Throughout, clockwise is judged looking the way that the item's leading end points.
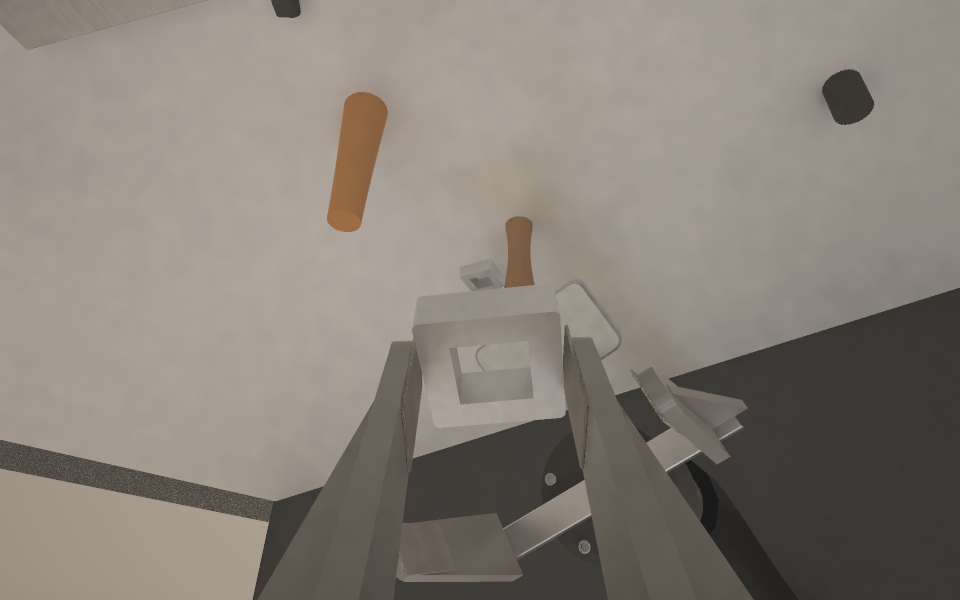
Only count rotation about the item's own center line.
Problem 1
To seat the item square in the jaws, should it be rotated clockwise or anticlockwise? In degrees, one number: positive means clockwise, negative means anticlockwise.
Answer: 6
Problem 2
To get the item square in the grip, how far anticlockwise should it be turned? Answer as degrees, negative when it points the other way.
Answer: -6
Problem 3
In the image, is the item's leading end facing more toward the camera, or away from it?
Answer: Away
